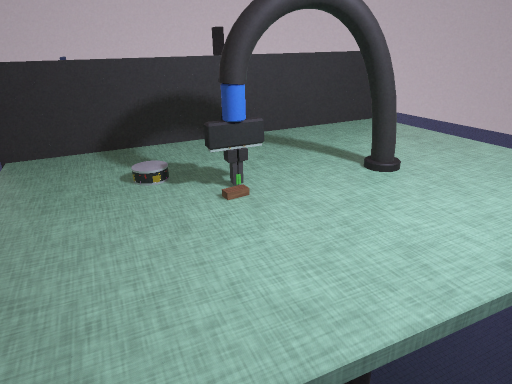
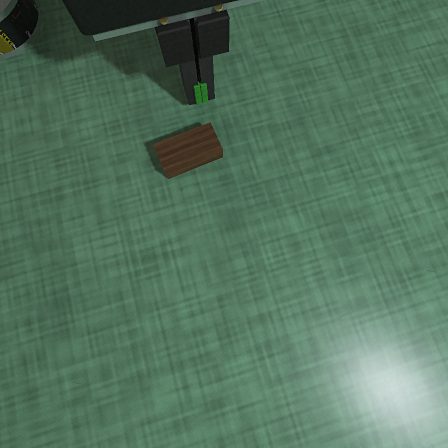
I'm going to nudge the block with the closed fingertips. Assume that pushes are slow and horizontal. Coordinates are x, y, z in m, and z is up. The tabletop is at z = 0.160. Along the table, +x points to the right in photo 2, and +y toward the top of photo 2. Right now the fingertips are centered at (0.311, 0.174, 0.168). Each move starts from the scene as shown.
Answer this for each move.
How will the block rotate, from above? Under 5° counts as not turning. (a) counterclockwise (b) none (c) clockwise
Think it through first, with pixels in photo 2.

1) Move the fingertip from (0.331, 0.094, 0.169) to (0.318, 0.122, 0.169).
Center of mass: (189, 151)
Path: (220, 175) to (206, 144)
Looking along the push, its line passes 0.016 m right of the center of mass.
Pushing on the right turns it counterclockwise.
Answer: a

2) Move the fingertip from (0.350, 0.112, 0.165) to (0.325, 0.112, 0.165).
Center of mass: (189, 151)
Path: (242, 156) to (213, 156)
Looking along the push, its line passes 0.004 m left of the center of mass.
That leaves almost no lever to turn it.
Answer: b
